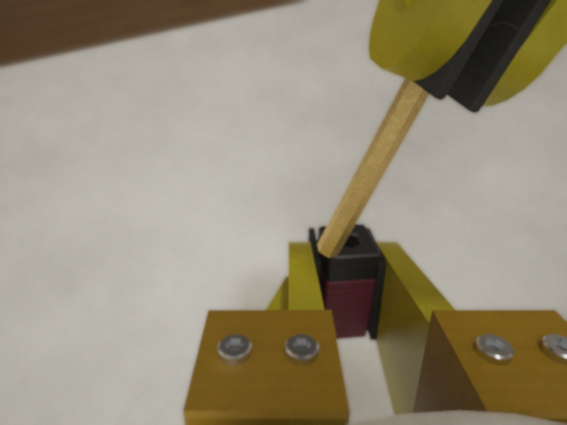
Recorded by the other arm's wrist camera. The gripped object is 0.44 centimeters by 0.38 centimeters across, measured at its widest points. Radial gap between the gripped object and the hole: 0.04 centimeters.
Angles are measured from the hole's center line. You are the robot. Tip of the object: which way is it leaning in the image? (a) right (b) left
b
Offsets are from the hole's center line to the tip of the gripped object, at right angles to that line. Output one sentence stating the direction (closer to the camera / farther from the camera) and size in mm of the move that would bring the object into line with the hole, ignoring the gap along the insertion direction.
Move it 7.6 mm farther from the camera.
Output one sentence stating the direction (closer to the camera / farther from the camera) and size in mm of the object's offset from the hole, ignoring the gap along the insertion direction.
The object is 7.6 mm closer to the camera.
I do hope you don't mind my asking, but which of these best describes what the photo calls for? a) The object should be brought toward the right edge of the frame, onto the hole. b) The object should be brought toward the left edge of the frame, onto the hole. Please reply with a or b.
a
